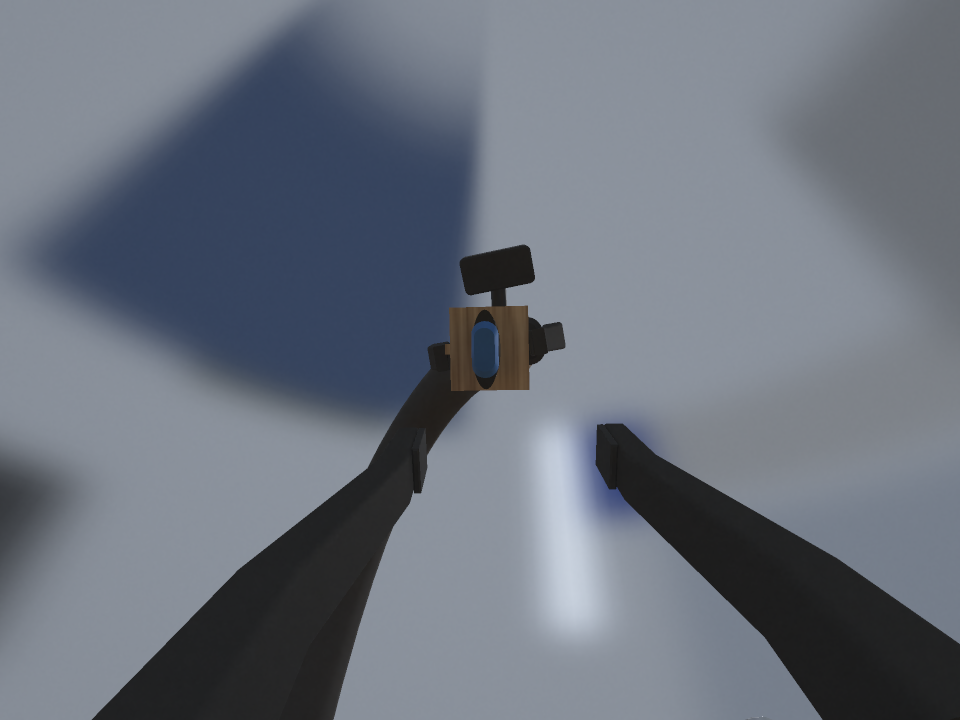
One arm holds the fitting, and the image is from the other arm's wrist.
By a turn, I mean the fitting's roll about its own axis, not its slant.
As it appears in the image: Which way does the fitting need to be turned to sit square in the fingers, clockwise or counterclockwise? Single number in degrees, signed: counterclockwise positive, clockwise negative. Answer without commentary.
9
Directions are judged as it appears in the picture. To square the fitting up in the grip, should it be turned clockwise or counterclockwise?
Counterclockwise
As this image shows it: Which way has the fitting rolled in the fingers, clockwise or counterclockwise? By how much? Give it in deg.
Clockwise, 9°
